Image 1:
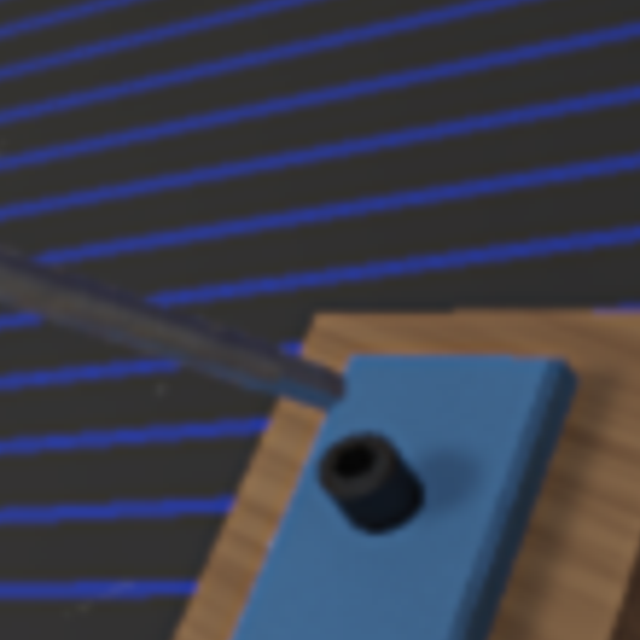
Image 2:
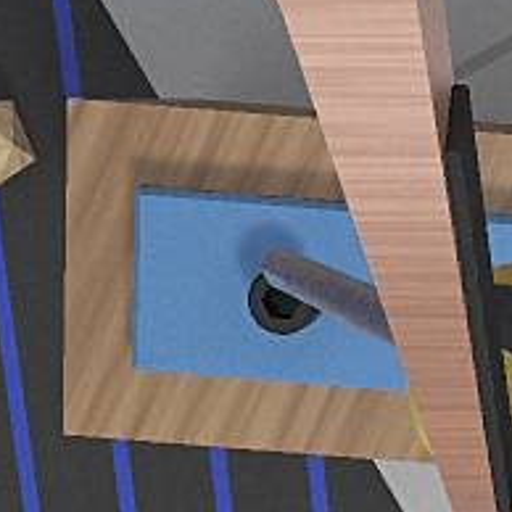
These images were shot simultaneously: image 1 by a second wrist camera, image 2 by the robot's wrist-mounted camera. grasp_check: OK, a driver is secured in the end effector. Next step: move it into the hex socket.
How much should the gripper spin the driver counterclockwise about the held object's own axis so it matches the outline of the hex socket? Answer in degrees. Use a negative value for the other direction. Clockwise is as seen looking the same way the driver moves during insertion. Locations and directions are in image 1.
-5
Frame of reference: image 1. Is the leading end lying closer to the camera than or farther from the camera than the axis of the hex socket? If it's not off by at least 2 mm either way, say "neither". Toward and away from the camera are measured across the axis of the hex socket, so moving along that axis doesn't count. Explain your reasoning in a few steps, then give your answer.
Image 1: leading end at (327, 389), hex socket at (354, 461)
Image 2: leading end at (278, 266), hex socket at (280, 301)
Let g be the gap along the axis, d the offset away from image 1's camera, and s the offset to the right in image 1
s ≈ 2.0 mm
In image 1 it looks 6.4 mm out along the axis: 0.72 g + 0.69 d = 6.4
In image 2 it looks -1.5 mm out along the axis: 0.23 g + 0.94 d + 0.27 s = -1.5
Solving: g = 14.3 mm, d = -5.7 mm
Final answer: closer
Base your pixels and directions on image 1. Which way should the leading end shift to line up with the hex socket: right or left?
left
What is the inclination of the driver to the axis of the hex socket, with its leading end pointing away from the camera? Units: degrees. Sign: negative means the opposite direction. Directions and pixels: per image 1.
19
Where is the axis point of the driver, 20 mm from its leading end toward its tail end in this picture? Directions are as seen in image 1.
(190, 341)
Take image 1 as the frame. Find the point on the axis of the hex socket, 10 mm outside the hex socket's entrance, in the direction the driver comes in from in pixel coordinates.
(304, 395)
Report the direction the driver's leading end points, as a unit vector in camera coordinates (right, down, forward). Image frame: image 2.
[-0.46, -0.23, 0.86]
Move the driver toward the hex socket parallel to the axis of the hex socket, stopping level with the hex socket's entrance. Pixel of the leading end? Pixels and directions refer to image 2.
(305, 256)
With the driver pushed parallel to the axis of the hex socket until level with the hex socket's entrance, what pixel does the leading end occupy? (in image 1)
(400, 486)
